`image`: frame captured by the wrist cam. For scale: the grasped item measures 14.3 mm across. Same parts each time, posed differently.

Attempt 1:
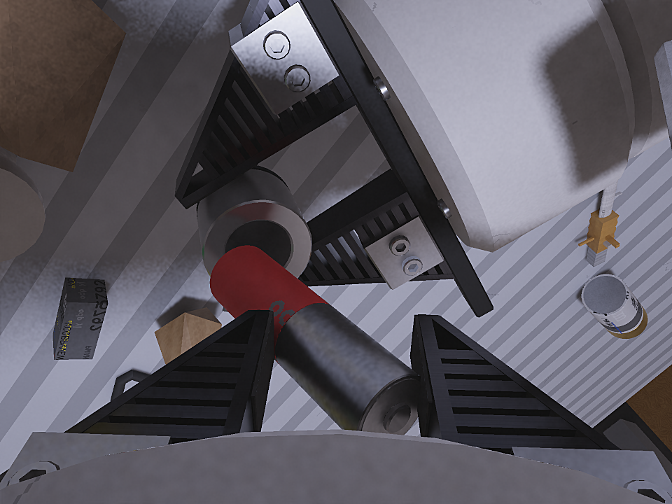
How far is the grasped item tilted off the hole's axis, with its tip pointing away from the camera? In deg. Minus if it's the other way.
-3

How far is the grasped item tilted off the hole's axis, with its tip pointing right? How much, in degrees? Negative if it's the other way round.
-21

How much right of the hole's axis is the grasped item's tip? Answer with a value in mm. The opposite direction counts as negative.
-5.5
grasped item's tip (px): (239,275)
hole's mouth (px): (258,251)
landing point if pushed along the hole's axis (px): (235,256)
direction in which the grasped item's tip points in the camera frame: [-0.59, -0.41, 0.69]

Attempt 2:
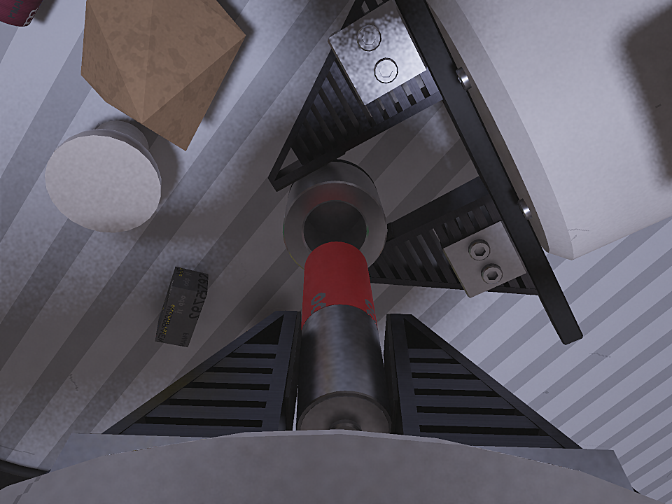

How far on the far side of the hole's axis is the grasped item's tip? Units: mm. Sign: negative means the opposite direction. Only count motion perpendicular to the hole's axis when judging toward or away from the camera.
4.6

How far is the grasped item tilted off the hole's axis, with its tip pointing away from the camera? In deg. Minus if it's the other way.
-4

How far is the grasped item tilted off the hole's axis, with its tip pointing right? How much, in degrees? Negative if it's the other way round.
0

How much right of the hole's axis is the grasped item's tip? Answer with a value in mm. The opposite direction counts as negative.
-0.3
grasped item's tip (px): (336,269)
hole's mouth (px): (335,232)
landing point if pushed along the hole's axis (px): (334,249)
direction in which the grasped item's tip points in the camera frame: [-0.03, -0.45, 0.89]

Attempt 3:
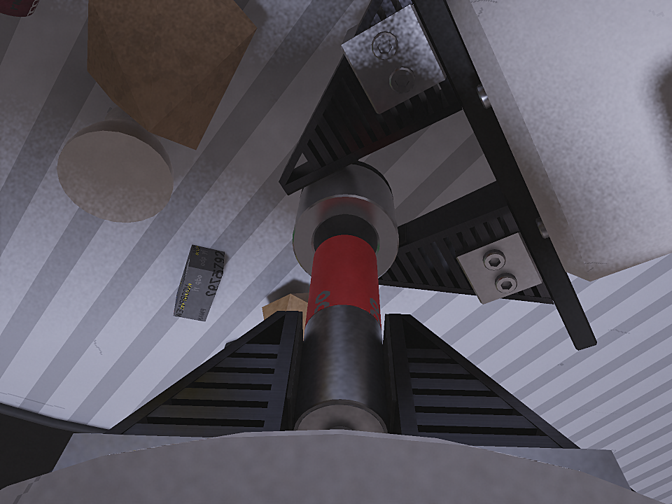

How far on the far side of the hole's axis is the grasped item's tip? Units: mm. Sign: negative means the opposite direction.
0.0

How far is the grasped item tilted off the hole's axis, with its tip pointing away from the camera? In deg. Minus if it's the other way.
0

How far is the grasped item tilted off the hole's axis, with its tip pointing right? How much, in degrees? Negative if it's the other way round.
0

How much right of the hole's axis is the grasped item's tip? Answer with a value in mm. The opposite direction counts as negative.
0.0
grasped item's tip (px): (345,262)
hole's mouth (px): (345,244)
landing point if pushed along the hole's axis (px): (345,244)
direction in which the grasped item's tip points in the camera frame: [0.03, -0.50, 0.86]

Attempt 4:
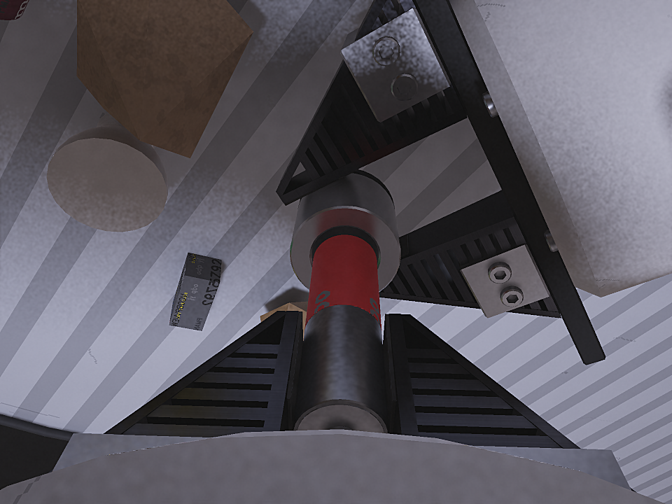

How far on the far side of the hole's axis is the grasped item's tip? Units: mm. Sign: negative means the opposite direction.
0.0

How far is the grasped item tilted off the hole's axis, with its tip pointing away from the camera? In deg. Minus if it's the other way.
0

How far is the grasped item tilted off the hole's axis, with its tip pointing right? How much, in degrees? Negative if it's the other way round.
0

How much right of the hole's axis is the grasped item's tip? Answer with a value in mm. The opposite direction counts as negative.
0.0
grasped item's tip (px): (345,262)
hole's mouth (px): (345,257)
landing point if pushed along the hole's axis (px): (345,257)
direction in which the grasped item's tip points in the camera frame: [0.03, -0.50, 0.86]

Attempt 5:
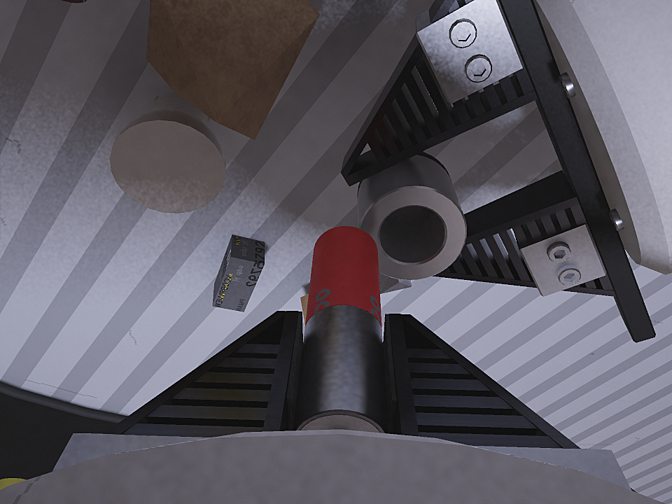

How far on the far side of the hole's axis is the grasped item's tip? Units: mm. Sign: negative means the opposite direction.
-1.7

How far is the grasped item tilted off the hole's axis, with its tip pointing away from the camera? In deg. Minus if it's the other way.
-3

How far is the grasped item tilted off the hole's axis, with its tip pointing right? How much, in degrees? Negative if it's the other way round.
0

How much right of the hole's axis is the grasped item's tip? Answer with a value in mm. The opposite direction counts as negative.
-15.4
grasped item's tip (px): (345,252)
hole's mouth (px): (412,236)
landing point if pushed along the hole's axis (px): (346,235)
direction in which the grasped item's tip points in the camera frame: [0.03, -0.57, 0.82]

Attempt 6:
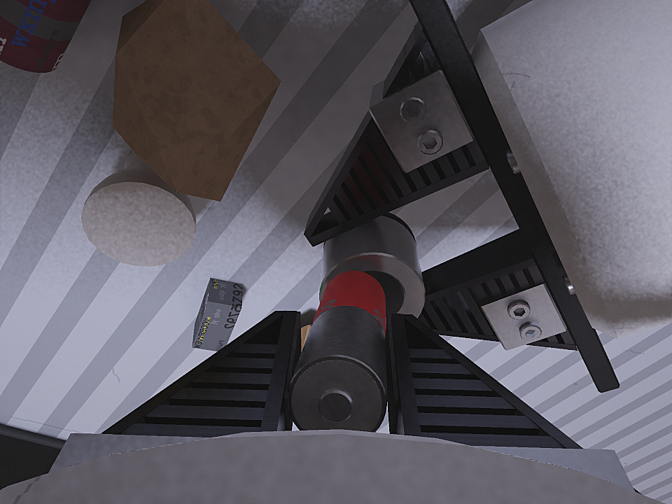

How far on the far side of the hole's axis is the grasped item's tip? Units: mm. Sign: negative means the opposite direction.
-3.0

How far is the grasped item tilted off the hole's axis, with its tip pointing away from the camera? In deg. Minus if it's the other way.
19

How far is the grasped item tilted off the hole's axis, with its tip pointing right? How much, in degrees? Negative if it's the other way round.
2

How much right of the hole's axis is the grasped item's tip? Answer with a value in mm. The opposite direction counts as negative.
-4.2
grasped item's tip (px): (354,300)
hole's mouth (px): (372,298)
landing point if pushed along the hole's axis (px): (354,288)
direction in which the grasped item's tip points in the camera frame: [0.08, -0.21, 0.97]

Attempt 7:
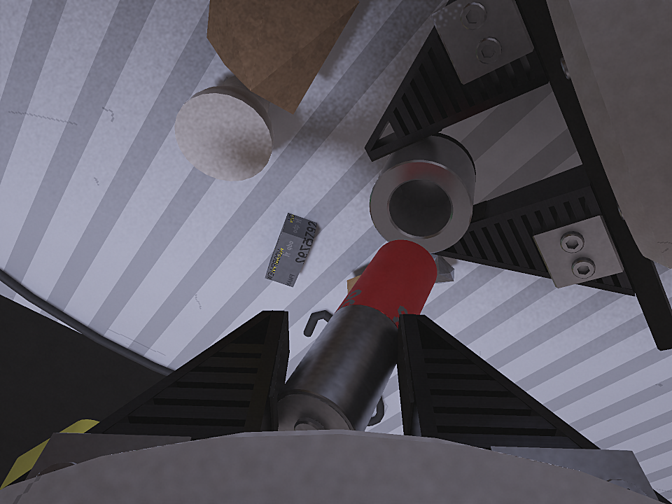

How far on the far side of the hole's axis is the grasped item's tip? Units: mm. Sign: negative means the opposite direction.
5.1

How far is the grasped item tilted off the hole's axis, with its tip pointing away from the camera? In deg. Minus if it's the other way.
-2

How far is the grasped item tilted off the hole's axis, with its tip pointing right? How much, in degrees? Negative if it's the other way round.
8
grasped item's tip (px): (405,267)
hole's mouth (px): (419,209)
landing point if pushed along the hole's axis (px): (416,228)
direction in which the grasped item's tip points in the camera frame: [0.38, -0.46, 0.80]

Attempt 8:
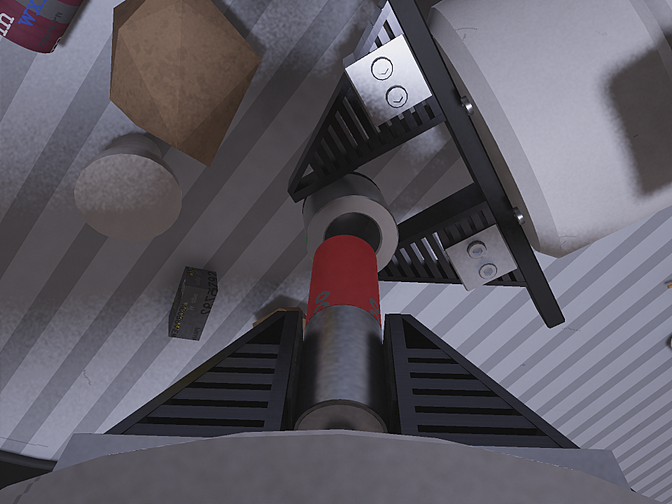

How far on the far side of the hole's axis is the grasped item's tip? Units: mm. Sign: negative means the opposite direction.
-7.2

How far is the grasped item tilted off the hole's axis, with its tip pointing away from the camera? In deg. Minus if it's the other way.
-3

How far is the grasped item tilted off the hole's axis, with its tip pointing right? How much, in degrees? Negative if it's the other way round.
8

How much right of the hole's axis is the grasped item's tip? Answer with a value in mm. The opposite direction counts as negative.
-3.3
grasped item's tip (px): (345,262)
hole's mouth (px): (352,240)
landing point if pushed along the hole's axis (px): (334,219)
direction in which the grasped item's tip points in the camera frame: [0.03, -0.50, 0.86]
